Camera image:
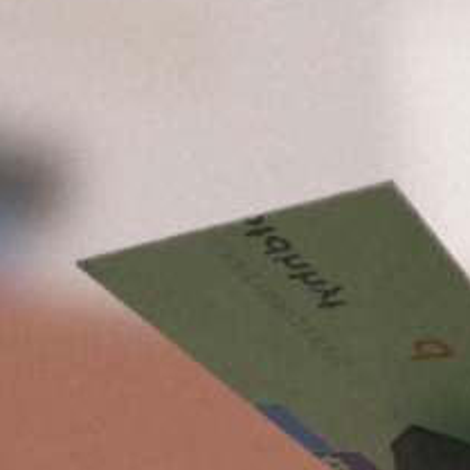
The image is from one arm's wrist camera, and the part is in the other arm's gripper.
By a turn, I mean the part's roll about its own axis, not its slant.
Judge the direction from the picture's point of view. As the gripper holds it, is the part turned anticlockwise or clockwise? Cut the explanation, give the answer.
clockwise
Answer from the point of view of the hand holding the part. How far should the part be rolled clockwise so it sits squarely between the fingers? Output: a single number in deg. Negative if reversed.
21
